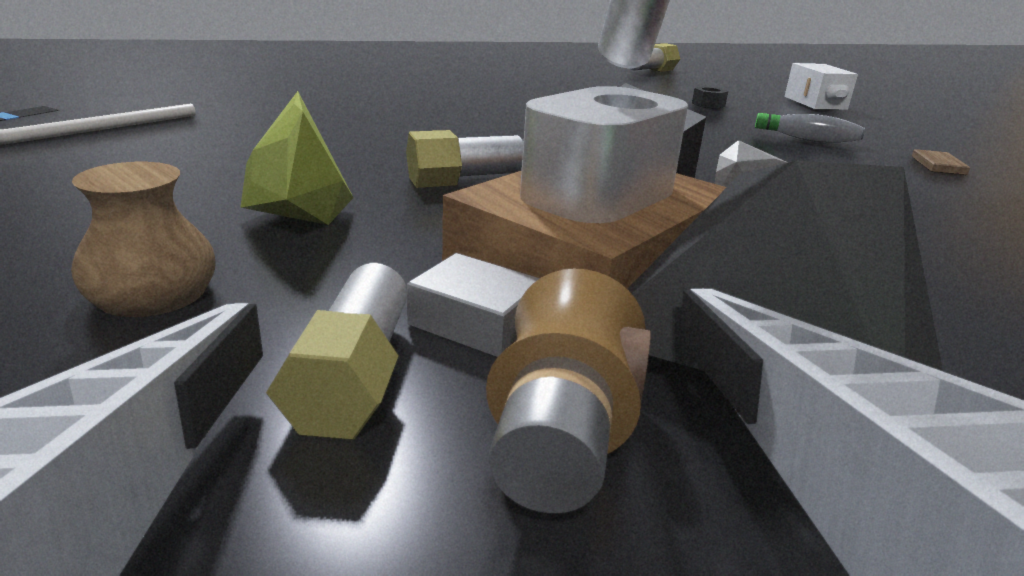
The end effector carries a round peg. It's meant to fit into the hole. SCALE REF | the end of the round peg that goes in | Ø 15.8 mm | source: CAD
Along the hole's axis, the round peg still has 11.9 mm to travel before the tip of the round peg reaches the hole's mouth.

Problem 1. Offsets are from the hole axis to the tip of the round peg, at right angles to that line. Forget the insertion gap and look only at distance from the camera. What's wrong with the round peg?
Too far from the camera.
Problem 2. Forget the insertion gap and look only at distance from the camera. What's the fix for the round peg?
Move it toward the camera.
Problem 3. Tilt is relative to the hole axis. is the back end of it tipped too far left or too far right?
right
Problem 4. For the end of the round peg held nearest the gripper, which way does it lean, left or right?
right
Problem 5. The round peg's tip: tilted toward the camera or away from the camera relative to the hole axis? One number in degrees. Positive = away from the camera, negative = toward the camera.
+19.1
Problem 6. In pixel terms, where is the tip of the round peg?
(622, 57)
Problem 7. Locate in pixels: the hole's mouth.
(625, 101)
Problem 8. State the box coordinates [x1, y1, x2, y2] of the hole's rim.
[593, 94, 657, 109]
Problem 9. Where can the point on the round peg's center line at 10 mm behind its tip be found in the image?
(632, 25)
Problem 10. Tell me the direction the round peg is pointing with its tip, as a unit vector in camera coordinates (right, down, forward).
[-0.16, 0.66, 0.74]
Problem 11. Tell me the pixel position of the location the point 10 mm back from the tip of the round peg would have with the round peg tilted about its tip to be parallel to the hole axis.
(627, 20)
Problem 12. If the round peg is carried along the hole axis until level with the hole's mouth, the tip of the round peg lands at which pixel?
(617, 97)
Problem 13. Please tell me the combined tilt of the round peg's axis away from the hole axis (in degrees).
21.1
